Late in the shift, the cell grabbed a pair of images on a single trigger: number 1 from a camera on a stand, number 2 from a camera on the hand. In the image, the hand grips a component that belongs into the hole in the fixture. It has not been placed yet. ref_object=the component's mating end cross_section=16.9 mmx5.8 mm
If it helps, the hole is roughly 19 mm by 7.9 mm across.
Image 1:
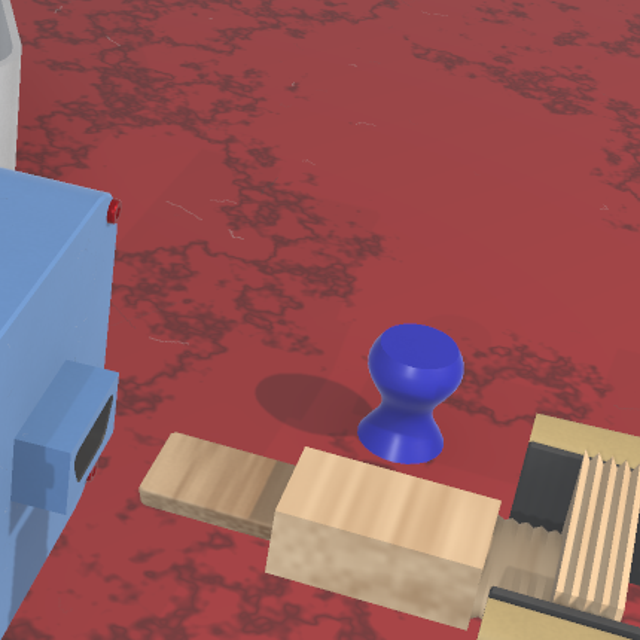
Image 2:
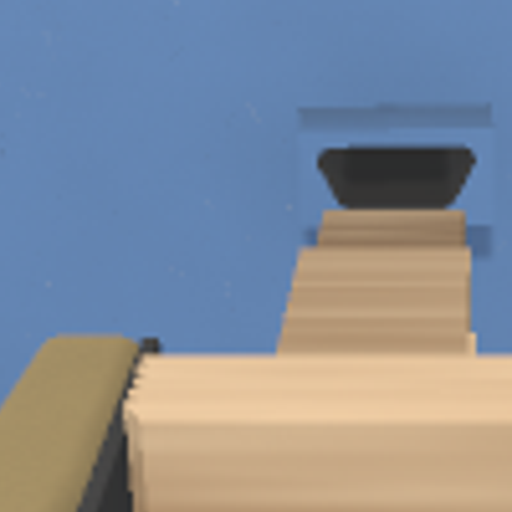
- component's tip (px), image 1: (154,471)
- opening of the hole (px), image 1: (93,442)
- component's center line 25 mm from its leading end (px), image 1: (295,511)
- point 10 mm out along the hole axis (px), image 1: (149,456)
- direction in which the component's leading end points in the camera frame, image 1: [-0.96, -0.25, 0.13]
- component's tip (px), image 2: (394,230)
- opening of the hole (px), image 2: (396,178)
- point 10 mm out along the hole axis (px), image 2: (396,206)
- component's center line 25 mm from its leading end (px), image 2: (385,311)
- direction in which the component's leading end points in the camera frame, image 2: [0.00, -0.43, 0.90]
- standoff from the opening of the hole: 11 mm
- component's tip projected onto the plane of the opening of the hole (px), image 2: (394,198)
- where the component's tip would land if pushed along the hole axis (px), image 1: (91,455)

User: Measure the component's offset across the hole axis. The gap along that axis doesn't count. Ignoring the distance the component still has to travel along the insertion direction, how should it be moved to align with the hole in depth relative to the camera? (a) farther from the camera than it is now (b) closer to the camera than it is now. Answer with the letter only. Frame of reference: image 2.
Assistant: b

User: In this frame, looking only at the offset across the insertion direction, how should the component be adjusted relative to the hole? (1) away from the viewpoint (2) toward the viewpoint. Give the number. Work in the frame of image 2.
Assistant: 2

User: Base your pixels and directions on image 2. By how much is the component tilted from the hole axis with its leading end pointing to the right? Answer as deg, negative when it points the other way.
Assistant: 2.5

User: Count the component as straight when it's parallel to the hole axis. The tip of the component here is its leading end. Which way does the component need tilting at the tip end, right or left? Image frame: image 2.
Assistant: Left

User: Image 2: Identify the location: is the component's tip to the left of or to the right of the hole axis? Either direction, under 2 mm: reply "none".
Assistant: none

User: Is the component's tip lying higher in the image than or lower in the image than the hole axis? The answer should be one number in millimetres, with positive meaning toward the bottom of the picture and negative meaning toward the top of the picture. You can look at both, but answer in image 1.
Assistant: 2

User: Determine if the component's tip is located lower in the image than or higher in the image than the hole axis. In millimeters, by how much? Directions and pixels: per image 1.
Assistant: lower, 2 mm

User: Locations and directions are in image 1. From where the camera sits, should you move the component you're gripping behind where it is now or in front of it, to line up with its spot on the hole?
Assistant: In front
